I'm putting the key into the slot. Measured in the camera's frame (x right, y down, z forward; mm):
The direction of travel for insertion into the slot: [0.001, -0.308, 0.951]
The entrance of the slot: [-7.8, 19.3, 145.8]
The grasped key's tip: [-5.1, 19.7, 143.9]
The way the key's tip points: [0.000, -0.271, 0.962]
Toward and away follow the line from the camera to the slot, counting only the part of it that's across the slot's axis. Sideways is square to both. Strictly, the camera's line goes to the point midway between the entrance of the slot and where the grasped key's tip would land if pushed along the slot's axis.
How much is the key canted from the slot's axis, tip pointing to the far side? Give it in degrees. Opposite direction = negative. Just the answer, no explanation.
2.2
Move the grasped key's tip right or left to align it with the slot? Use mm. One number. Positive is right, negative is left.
-2.7
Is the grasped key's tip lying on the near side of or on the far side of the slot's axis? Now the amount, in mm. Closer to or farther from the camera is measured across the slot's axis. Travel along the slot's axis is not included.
Near side, 0.5 mm
